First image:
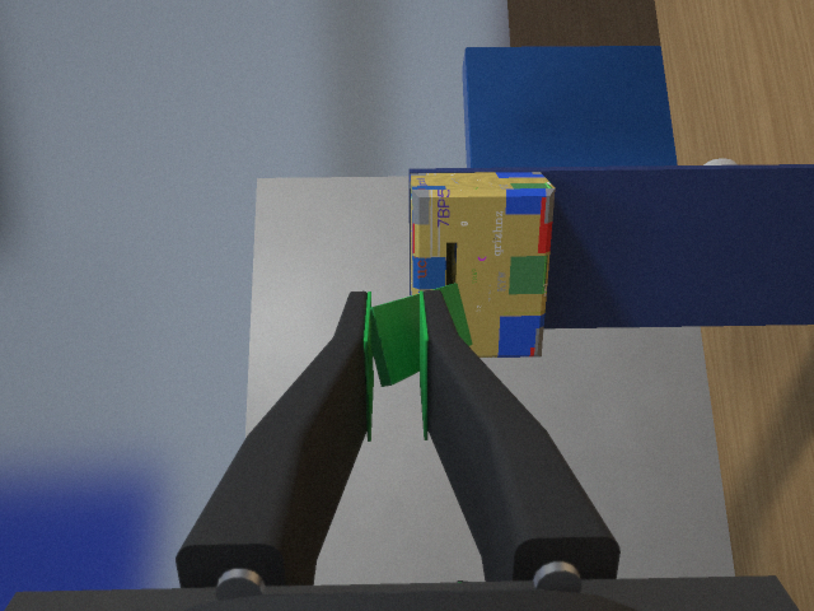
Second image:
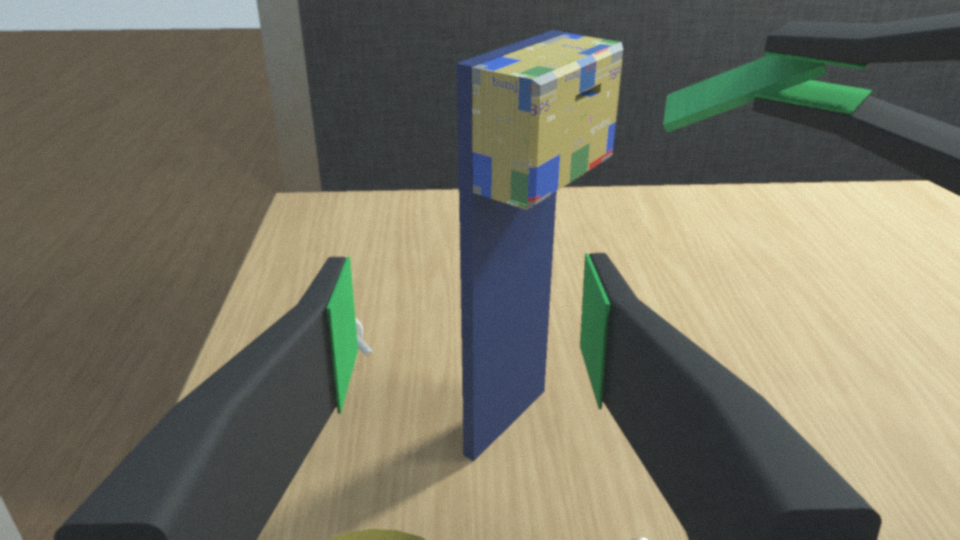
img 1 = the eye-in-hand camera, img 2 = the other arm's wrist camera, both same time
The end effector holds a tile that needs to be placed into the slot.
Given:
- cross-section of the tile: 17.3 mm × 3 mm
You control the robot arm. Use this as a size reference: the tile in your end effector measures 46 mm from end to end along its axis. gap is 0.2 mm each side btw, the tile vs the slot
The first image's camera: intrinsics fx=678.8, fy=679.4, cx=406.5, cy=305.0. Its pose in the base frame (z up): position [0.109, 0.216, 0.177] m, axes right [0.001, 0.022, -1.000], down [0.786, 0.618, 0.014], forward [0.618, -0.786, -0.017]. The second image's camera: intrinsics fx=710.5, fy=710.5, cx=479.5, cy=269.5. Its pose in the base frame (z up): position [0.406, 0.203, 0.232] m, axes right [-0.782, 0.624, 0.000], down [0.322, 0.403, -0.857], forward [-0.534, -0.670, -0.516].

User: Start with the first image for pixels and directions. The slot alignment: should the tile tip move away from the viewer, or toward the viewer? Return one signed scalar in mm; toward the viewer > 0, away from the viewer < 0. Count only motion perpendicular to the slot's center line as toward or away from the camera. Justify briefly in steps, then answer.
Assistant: The first image: tip at (460, 314), slot at (451, 269)
The second image: tip at (666, 113), slot at (588, 93)
Let g be the gap along the axis, d the offset away from the first image's camera, and s the offset to the right in the first image
s ≈ -0.3 mm
In the first image it looks 12.7 mm out along the axis: 0.36 g + 0.93 d = 12.7
In the second image it looks 25.2 mm out along the axis: 0.89 g - 0.38 d + 0.24 s = 25.2
Solving: g = 29.4 mm, d = 2.3 mm
Answer: 2.3
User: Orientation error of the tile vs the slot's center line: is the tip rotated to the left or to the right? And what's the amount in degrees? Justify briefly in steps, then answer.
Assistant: Tip at (460, 314)
30 mm back along its center line: (410, 334)
If it were straight, that would be at (472, 367)
The difference has a component of 53.7 px to the left
At about 4.26 px/mm, that's 53.7 / 4.26 = 12.6 mm
Its rear end leans asin(12.6 / 30) = 25° that way, so its tip points to the right
Answer: right, 25 degrees
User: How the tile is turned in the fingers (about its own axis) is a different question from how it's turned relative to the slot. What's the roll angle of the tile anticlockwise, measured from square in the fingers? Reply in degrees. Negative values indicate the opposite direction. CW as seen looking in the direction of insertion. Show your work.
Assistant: Across its tip, its midline runs from (452, 283) to (468, 345)
Square in the fingers, that would run from (460, 283) to (460, 345)
So it's rolled about 15° anticlockwise
Answer: 15
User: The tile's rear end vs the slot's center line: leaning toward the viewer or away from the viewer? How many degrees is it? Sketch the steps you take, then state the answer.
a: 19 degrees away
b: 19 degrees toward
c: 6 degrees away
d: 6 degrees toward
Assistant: Tip at (460, 314)
30 mm back along its center line: (410, 334)
If it were straight, that would be at (472, 367)
The difference has a component of 36.7 px toward the viewer
At about 3.79 px/mm, that's 36.7 / 3.79 = 9.7 mm
Its rear end leans asin(9.7 / 30) = 19° that way, so its tip points away from the viewer
Answer: b
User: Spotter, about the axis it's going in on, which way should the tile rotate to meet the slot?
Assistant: Clockwise
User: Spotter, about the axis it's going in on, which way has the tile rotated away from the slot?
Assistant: Counterclockwise
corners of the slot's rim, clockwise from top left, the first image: (446, 242), (457, 242), (455, 295), (445, 295)
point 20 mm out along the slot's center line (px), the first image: (456, 293)
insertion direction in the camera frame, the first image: [-0.02, -0.40, 0.92]
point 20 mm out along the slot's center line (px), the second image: (643, 105)
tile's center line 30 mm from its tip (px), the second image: (765, 76)
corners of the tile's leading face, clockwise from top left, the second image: (666, 95), (670, 102), (666, 132), (662, 124)
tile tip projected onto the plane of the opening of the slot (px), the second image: (584, 96)
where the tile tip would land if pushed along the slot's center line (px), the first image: (451, 276)
